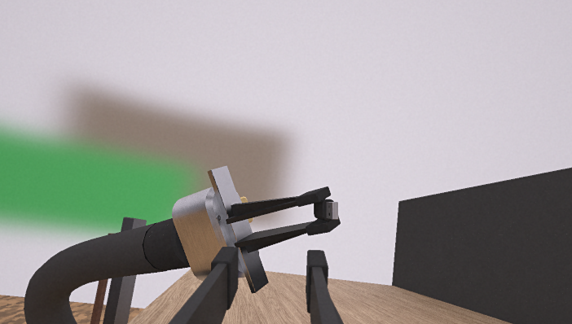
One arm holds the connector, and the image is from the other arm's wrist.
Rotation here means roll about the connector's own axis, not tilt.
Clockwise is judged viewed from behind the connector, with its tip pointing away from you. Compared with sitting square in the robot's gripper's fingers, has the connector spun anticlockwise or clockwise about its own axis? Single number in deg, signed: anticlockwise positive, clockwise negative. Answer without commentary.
19
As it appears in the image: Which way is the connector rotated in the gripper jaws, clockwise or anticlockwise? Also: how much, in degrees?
19 deg clockwise
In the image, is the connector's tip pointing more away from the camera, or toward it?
Toward
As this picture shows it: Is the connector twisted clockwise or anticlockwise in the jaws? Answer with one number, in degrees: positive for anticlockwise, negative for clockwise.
-19
